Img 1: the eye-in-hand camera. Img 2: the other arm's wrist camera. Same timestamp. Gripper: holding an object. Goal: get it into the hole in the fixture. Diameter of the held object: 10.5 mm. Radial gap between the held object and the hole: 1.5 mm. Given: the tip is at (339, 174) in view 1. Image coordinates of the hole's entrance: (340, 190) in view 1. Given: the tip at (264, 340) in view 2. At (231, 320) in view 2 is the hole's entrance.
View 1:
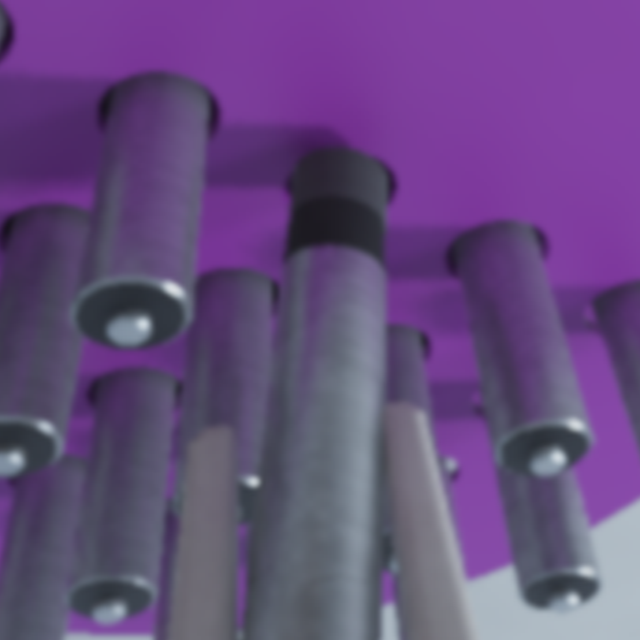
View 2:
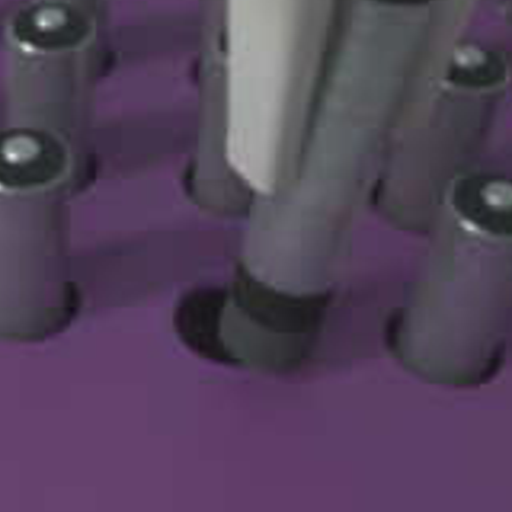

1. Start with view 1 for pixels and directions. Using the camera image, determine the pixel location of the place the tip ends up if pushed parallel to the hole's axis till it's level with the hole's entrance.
(338, 158)

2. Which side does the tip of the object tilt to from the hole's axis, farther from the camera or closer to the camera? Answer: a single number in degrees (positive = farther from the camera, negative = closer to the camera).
-1

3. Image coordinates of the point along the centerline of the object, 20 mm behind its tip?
(327, 368)

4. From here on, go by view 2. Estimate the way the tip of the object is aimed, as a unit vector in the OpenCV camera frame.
[-0.14, 0.76, 0.64]

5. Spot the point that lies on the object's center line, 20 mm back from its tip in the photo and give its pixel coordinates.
(311, 197)

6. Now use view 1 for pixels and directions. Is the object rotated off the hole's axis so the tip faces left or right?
right

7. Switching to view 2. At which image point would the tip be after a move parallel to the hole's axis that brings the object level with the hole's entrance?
(261, 352)

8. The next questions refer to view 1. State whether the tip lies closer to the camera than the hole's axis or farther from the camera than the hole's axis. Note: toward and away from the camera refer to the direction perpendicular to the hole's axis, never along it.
closer

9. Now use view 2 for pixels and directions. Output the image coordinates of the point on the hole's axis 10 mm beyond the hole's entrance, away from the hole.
(243, 259)

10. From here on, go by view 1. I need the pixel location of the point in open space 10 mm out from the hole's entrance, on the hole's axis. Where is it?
(347, 273)

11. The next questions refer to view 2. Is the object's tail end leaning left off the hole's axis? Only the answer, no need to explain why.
no

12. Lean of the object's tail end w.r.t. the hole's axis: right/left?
right
